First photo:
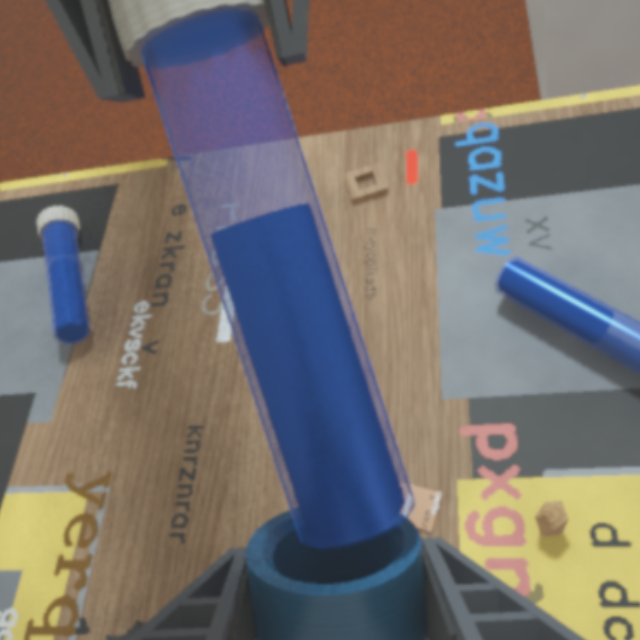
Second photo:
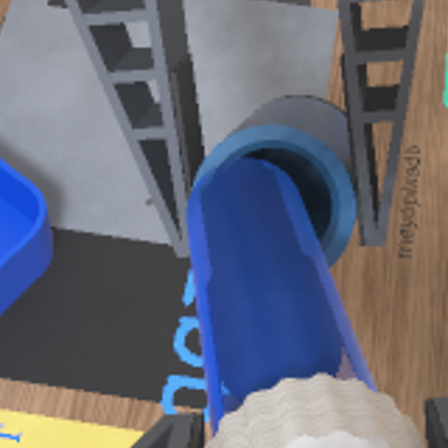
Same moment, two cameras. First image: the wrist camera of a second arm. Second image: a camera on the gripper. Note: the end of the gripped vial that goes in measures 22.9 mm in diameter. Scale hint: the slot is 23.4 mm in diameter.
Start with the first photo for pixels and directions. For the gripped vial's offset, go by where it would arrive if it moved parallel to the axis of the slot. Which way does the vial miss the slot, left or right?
right

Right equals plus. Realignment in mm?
-5 mm

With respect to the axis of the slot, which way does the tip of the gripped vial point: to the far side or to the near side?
near side

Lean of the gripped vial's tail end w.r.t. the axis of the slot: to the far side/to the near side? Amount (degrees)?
10° to the far side

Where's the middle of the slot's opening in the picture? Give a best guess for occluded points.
(332, 542)

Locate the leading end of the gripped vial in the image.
(358, 523)

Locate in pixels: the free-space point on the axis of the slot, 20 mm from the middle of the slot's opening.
(323, 443)

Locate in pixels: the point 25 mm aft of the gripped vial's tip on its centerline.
(317, 397)

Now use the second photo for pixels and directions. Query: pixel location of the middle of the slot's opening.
(272, 207)

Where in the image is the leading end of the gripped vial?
(244, 212)

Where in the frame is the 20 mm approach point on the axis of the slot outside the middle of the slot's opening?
(258, 229)

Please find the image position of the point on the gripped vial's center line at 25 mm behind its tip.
(256, 261)

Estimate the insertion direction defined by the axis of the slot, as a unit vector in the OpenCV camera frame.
[0.11, -0.04, 0.99]

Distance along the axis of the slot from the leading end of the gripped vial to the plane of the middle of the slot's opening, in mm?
4 mm

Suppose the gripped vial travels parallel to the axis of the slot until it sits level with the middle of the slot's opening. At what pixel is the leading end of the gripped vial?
(246, 208)

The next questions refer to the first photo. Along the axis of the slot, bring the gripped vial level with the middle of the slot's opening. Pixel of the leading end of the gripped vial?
(360, 540)

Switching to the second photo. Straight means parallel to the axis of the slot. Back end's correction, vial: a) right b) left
b
